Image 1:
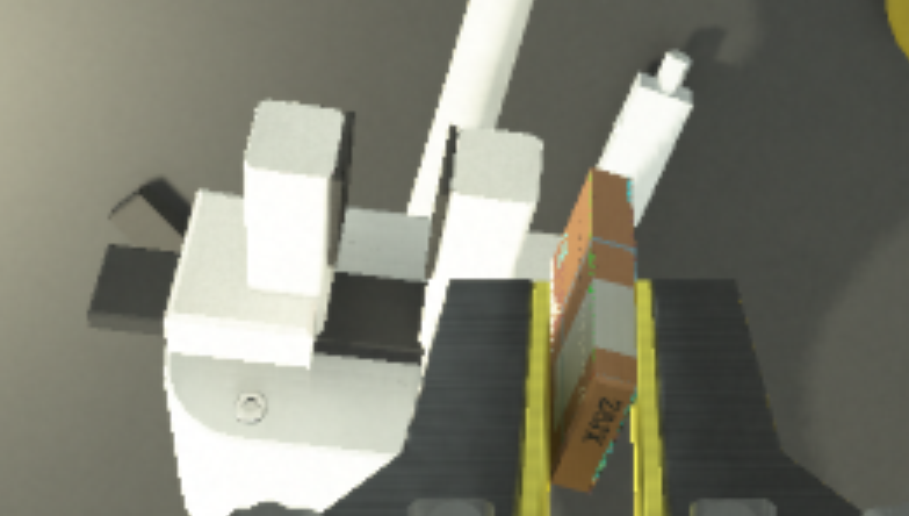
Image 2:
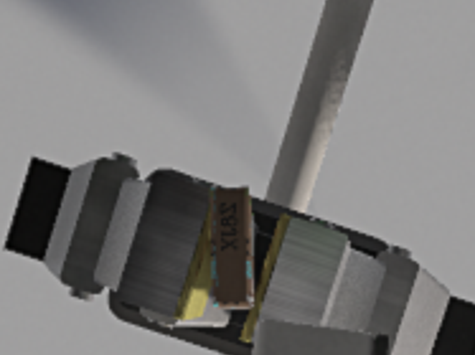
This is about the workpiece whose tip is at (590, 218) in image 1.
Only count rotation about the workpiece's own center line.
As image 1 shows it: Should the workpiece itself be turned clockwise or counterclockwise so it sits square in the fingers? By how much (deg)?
counterclockwise, 19 degrees
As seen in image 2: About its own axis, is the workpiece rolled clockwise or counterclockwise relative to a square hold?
counterclockwise
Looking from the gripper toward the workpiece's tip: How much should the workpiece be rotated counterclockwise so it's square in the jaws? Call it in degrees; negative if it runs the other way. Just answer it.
19
